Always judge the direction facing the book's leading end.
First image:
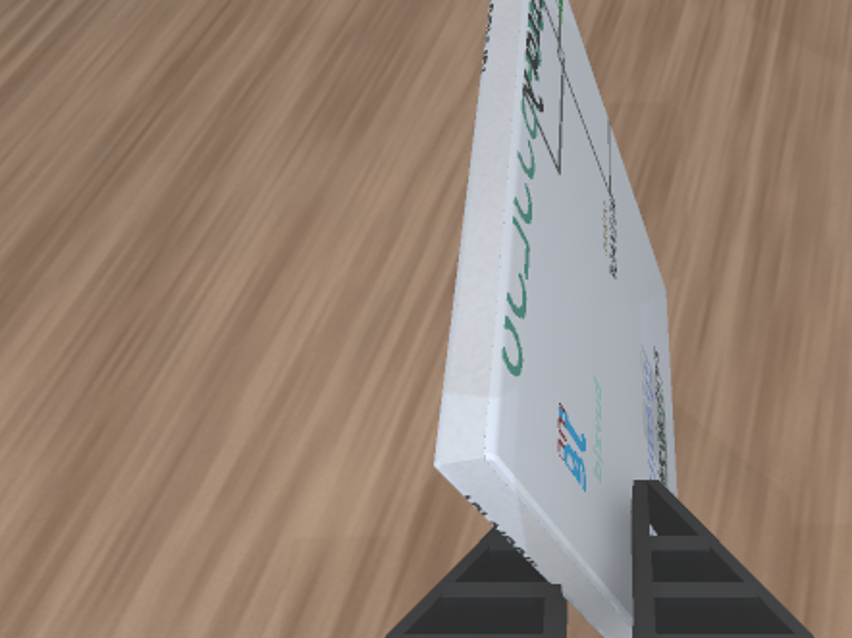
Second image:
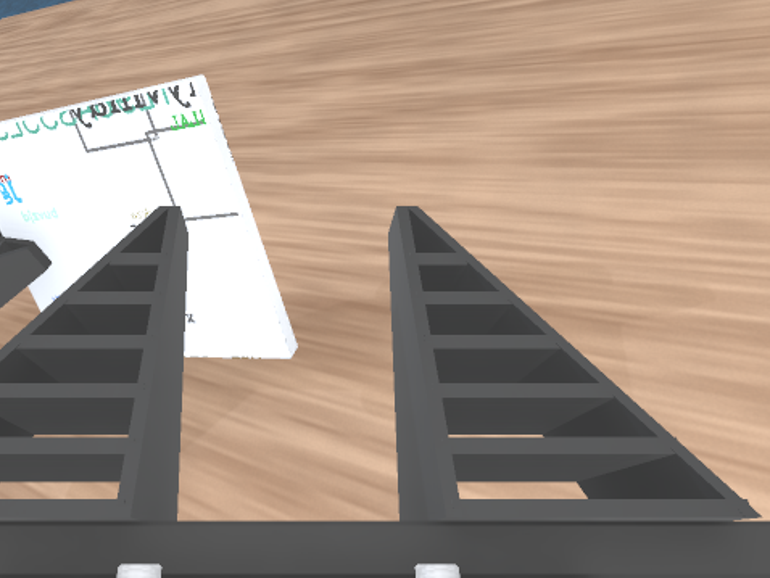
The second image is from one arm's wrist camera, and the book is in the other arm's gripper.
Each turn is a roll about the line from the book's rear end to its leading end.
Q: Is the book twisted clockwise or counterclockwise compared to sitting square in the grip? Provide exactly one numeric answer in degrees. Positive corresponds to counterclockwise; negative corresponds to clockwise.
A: -17
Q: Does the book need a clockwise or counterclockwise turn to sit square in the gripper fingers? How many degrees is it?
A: Counterclockwise, 17 degrees
